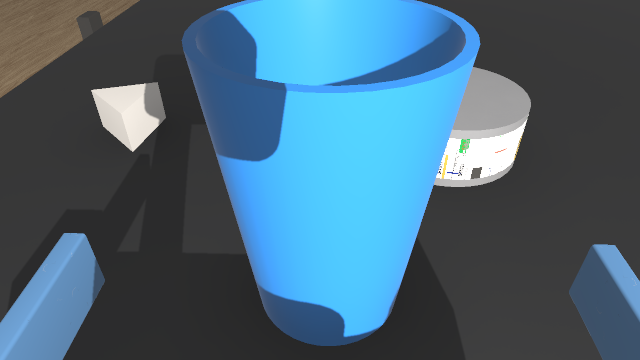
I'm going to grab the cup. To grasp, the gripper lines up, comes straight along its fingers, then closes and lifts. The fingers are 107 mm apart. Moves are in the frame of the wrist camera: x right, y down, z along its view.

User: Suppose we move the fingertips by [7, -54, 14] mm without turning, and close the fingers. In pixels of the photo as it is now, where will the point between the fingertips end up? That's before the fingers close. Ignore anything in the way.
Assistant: [359, 37]

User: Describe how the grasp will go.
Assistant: It's held firmly, and lifts cleanly.

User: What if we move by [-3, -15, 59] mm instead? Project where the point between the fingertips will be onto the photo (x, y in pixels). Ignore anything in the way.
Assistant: [320, 187]

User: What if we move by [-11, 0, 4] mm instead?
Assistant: [284, 258]

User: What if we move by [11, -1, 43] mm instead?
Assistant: [363, 234]
